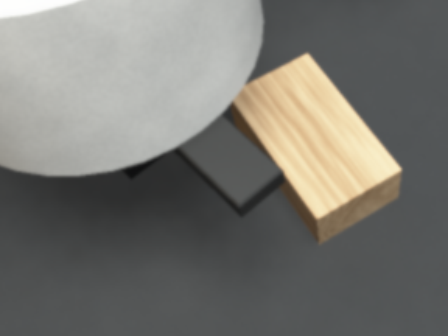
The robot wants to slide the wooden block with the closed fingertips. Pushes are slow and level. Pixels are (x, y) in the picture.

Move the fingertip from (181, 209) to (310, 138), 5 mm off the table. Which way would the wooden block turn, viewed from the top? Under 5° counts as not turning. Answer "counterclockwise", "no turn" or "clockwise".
clockwise

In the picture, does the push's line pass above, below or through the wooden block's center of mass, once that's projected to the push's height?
Above it

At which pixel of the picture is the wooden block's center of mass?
(313, 145)
